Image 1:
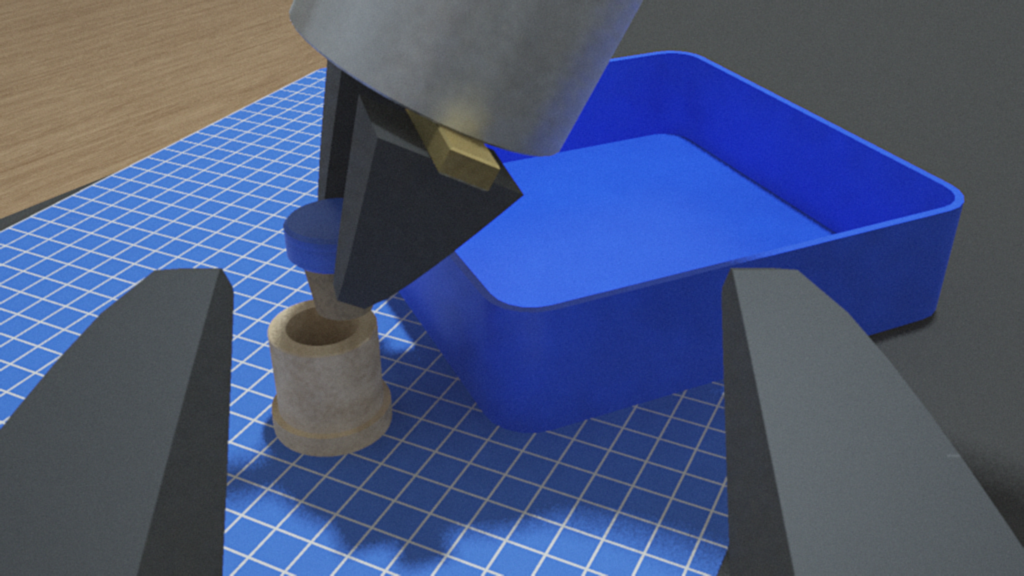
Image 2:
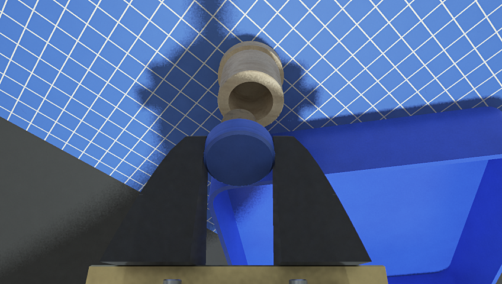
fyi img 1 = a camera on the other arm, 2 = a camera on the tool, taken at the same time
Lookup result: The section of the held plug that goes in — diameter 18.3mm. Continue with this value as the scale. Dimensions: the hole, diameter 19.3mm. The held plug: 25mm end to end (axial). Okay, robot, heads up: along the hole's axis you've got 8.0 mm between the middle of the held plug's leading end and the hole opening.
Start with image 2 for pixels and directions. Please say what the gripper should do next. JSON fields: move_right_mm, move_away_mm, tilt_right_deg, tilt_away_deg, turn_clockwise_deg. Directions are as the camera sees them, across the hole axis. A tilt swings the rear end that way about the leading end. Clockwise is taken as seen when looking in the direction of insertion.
{"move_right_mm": 4.7, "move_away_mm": -6.1, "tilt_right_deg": -2, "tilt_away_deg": 0, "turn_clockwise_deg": 0}
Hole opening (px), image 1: (322, 325)
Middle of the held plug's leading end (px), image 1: (345, 305)
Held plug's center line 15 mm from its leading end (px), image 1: (339, 253)
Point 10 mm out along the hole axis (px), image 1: (318, 292)
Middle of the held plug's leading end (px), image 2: (239, 123)
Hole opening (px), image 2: (250, 102)
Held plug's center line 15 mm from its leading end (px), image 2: (239, 145)
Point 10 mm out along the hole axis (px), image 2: (250, 114)
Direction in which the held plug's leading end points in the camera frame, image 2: [-0.04, -0.59, 0.81]
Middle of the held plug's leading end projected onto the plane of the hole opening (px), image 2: (239, 114)
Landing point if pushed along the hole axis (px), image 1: (347, 331)
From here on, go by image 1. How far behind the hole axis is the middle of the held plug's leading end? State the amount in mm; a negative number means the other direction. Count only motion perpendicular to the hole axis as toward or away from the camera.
-4.5
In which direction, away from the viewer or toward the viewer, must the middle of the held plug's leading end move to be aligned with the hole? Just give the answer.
Away
